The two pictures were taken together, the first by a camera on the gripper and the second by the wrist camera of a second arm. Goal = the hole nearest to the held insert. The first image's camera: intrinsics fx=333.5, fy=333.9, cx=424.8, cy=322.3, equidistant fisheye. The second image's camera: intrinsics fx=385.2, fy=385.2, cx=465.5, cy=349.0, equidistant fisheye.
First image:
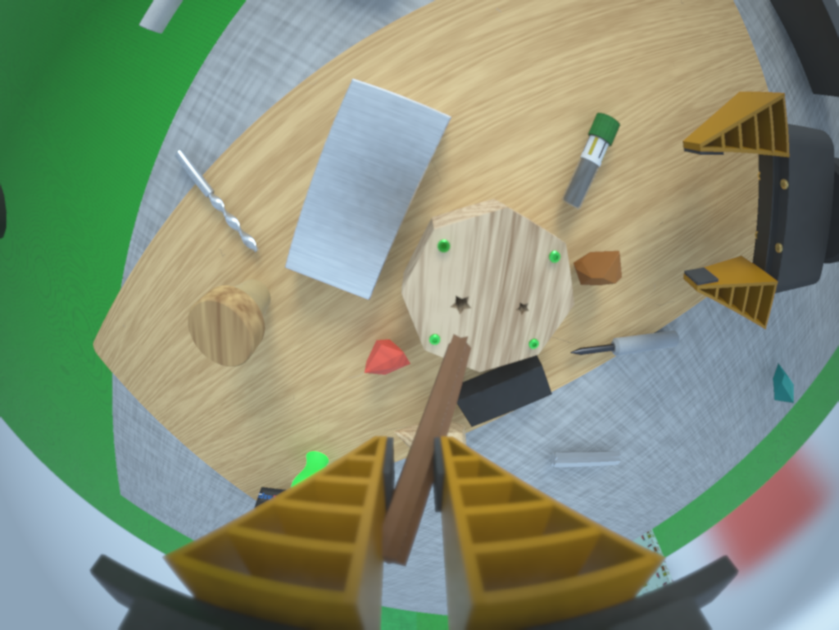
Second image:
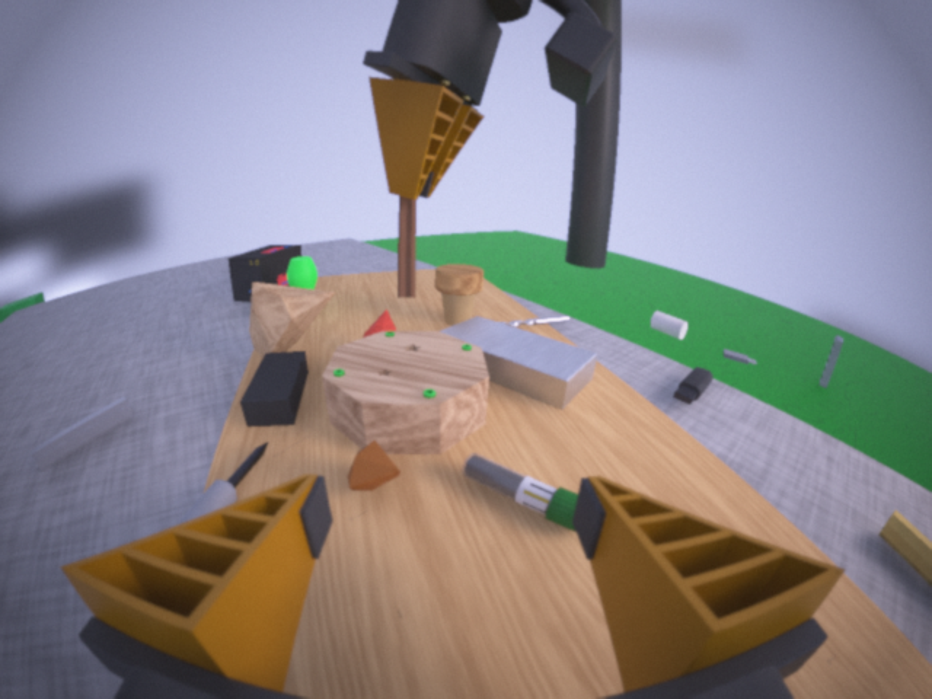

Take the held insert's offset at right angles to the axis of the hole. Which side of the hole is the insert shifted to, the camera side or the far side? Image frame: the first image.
The far side, 3.1 mm.
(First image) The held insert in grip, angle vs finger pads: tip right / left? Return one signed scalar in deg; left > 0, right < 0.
-16.8
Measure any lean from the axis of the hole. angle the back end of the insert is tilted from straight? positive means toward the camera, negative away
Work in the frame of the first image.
-1.8°
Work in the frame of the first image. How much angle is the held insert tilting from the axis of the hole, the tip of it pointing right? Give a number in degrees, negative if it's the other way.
17.7
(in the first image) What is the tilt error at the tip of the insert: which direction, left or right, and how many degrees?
Right, 17.7°
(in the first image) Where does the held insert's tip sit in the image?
(460, 343)
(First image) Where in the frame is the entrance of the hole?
(461, 304)
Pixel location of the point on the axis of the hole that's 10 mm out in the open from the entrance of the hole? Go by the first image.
(463, 314)
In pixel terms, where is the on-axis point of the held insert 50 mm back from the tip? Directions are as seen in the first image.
(425, 450)
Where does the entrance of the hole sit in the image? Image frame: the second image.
(411, 348)
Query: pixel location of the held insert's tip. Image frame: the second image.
(406, 297)
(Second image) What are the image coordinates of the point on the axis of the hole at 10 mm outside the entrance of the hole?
(411, 330)
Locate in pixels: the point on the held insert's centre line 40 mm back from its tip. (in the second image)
(407, 219)
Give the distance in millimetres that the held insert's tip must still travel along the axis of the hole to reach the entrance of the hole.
25.7 mm
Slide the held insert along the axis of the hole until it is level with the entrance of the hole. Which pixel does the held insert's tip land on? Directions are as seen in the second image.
(407, 344)
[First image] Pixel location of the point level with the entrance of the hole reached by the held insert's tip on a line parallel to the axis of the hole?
(453, 312)
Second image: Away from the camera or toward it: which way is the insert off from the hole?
away
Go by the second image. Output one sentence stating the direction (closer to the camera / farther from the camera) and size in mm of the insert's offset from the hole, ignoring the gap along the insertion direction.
The insert is 4.4 mm farther from the camera.
